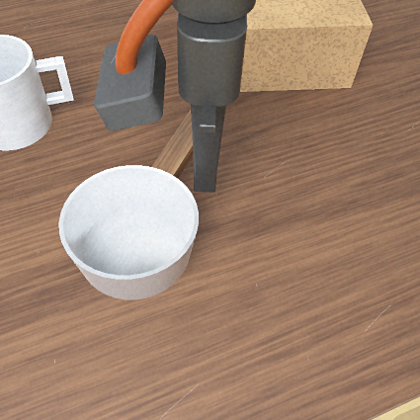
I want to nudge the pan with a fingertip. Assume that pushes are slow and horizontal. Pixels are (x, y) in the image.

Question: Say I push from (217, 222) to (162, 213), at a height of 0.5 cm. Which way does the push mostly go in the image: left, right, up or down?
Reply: left

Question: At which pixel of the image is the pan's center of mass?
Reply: (137, 230)

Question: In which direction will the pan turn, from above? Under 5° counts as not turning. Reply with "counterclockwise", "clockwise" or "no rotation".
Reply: counterclockwise
